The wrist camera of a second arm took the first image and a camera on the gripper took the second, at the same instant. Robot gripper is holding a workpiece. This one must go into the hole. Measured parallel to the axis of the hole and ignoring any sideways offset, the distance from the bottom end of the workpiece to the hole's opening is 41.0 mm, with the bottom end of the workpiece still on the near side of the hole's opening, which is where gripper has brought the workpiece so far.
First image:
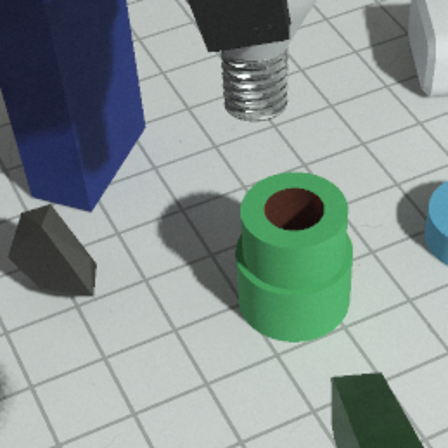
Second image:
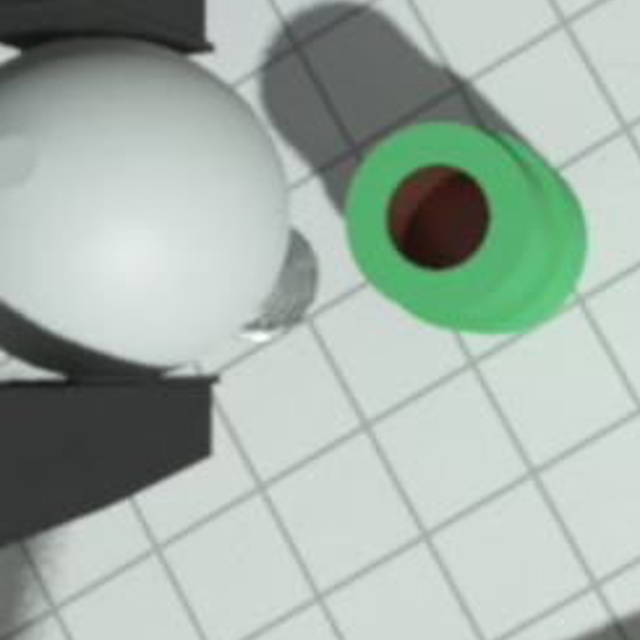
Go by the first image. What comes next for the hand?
Tilt the workpiece's rear end 7° towards the camera, pivoting on its leading end. Shift the workpiece 0.84 cm right and 1.15 cm away from the camera. Then push it straight in.
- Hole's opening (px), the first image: x=294, y=209
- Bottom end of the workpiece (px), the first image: x=255, y=105
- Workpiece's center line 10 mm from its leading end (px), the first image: x=254, y=61
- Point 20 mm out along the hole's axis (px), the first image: x=294, y=146
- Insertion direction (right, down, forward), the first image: [0.02, 0.55, 0.84]
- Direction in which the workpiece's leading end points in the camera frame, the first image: [0.02, 0.65, 0.76]
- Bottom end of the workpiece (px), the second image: x=263, y=281
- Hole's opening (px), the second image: x=437, y=217
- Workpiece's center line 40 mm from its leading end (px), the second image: x=58, y=185
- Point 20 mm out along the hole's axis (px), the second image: x=392, y=198
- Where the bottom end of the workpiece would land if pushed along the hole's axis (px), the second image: x=383, y=302
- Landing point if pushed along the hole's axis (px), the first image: x=261, y=242
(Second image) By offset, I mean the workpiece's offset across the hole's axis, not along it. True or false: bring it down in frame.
False
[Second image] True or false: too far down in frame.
True
